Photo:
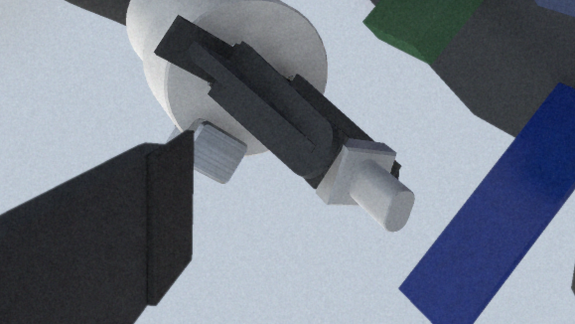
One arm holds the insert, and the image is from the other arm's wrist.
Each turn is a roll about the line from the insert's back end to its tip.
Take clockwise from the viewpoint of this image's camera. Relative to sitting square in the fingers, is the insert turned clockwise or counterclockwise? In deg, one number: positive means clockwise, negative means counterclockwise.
-18
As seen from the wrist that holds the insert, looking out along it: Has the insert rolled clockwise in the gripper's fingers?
yes
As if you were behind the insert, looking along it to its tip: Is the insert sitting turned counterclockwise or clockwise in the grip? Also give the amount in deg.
clockwise, 18 deg
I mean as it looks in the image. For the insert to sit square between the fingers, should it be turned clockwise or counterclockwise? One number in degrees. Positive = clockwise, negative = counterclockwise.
18
